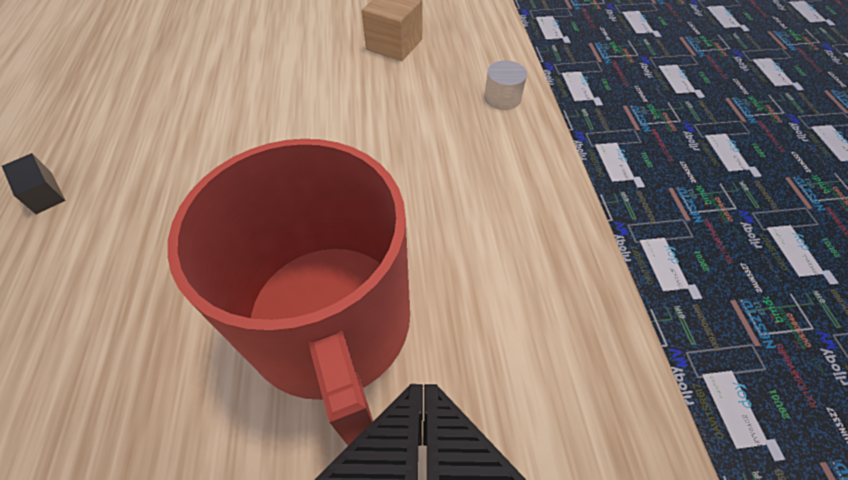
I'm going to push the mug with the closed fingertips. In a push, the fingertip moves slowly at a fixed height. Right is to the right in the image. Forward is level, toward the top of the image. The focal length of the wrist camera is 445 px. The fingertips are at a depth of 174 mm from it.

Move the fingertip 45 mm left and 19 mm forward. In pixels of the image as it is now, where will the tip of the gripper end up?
(315, 353)

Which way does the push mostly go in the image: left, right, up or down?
left

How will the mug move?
It slides, and turns clockwise by about 30° (seen from above).
